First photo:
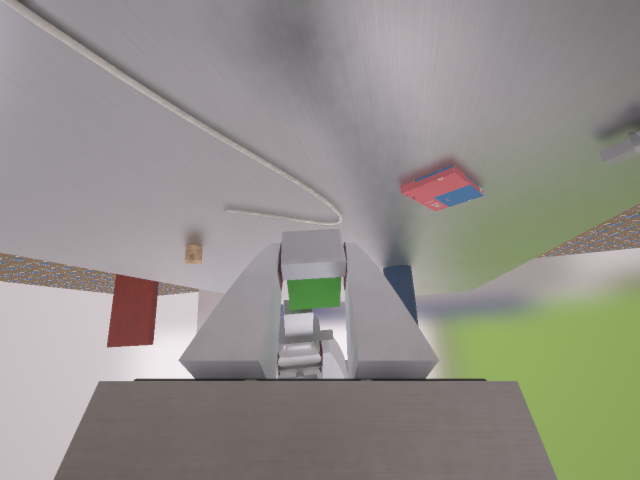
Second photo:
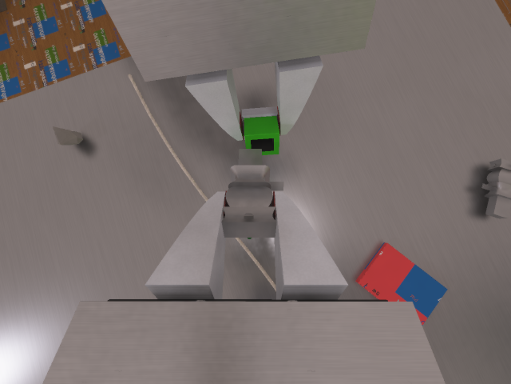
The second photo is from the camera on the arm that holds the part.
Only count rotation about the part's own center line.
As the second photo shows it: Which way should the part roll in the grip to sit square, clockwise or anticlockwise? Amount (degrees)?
0°

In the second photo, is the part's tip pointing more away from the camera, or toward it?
away

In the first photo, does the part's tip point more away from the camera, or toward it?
toward
